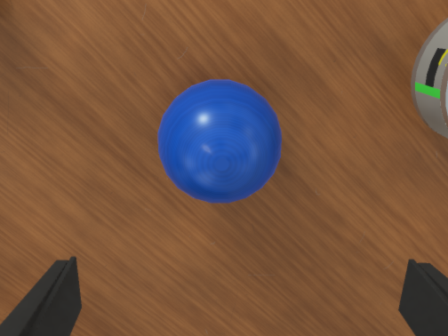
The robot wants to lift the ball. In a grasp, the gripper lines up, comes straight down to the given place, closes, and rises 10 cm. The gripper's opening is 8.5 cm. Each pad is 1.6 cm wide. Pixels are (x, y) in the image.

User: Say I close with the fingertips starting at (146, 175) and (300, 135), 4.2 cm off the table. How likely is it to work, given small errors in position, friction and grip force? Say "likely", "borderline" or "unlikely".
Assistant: likely
